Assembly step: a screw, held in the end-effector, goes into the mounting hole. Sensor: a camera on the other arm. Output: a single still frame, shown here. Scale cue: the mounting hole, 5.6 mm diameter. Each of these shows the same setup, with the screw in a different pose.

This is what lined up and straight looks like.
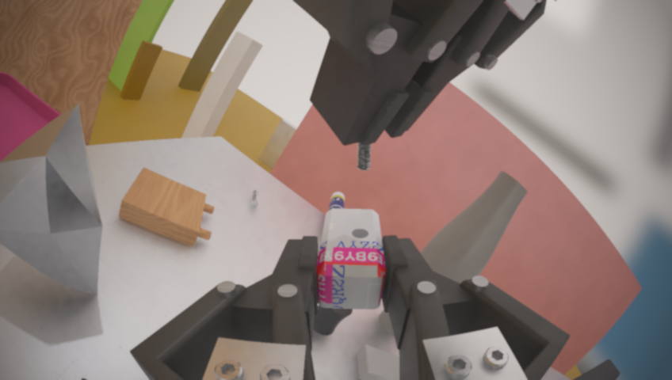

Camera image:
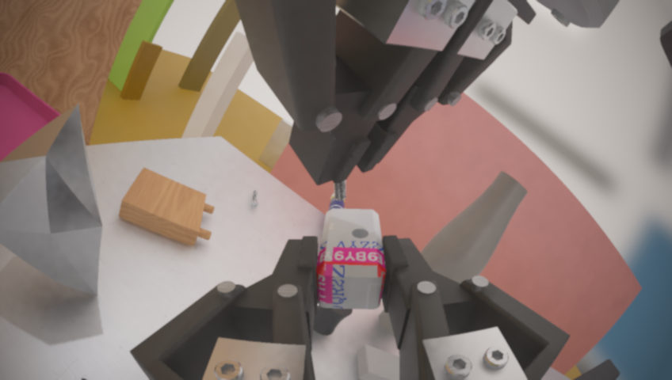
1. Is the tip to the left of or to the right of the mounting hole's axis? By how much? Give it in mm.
7 mm left

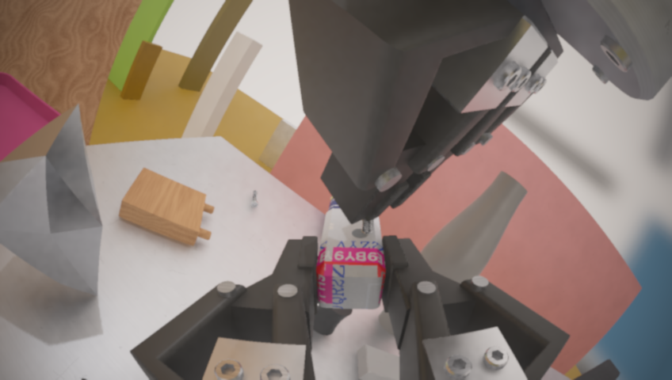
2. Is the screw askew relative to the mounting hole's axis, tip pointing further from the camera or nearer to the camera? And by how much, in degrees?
0.8° nearer
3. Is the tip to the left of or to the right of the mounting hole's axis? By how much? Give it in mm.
2 mm right

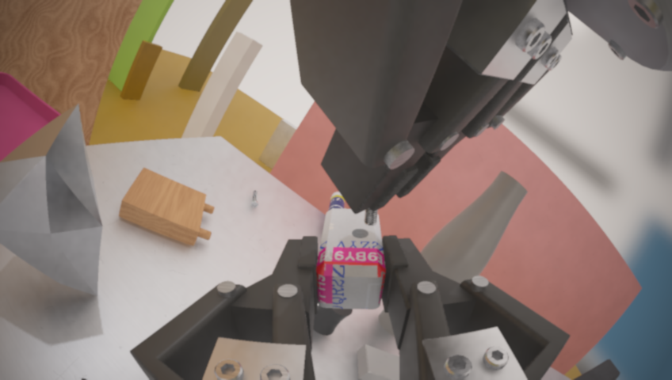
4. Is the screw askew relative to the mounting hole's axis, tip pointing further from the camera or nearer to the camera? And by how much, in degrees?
0.6° further
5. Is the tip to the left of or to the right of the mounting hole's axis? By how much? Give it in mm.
3 mm right
